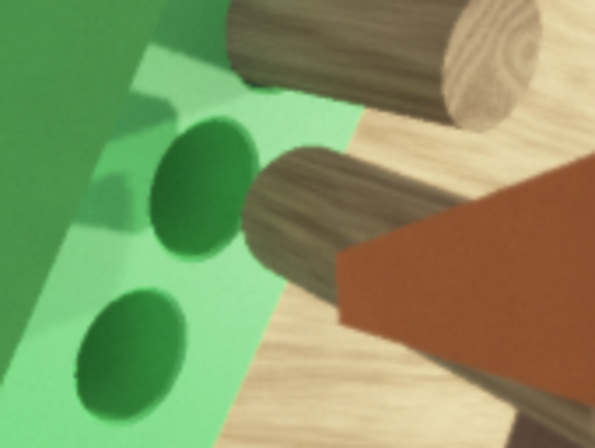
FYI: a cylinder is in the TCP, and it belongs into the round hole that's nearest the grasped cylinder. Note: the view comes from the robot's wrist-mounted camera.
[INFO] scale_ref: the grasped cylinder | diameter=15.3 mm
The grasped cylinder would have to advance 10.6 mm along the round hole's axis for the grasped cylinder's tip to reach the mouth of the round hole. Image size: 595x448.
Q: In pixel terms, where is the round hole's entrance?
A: (205, 190)
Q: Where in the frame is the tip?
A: (303, 212)
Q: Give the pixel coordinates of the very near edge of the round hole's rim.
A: (158, 175)
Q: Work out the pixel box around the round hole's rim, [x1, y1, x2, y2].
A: [152, 120, 256, 258]
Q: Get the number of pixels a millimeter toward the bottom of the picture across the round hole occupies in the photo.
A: 8.6
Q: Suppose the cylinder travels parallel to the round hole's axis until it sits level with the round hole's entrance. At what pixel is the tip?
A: (234, 190)
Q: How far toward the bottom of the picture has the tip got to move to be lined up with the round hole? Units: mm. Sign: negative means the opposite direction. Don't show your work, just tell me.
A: 1.1
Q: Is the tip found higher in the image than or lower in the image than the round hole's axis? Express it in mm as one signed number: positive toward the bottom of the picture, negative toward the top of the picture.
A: -1.1
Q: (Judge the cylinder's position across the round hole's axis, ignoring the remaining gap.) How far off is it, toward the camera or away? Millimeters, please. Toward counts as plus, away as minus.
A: -4.7 mm
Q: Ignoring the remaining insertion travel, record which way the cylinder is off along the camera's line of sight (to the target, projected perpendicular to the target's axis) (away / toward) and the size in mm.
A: Away, 4.7 mm
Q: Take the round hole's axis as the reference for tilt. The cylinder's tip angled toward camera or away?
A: away
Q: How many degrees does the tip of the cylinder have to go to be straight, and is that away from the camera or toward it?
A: 18°, toward the camera
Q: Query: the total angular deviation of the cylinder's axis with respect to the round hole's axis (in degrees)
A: 19
